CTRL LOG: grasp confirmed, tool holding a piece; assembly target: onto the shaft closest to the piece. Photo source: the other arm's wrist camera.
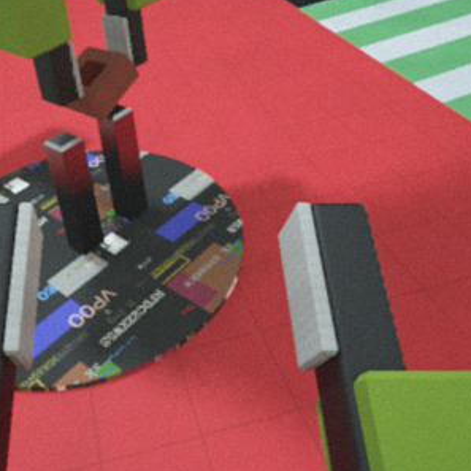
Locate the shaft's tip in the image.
[113, 109]

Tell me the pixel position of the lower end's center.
[101, 91]

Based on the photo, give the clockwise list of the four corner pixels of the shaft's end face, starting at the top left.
[98, 111], [114, 102], [128, 107], [113, 116]

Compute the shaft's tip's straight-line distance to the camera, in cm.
22.7 cm

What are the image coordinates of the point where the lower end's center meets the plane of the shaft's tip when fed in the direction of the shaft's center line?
[105, 114]

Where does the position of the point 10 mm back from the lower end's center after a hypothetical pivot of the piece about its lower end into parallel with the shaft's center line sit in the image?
[97, 67]

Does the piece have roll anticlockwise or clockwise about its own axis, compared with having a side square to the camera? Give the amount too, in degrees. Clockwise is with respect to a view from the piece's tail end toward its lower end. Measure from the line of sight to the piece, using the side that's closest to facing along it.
25 deg anticlockwise

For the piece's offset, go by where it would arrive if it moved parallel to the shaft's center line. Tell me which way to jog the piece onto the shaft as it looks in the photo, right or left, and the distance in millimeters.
Right, 3.4 millimeters

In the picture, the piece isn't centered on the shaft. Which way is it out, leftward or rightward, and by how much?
Leftward, 3.4 mm

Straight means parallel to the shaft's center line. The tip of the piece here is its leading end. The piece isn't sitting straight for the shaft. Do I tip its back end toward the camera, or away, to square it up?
Away

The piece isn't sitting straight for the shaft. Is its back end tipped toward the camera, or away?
Toward

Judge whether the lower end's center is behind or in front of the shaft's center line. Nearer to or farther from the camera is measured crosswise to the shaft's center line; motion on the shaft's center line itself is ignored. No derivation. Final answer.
In front

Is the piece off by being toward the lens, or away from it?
Toward the lens, 2.7 mm.

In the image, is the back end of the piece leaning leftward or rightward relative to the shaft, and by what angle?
Leftward, 20°

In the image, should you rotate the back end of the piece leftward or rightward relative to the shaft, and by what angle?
Rightward, 20°
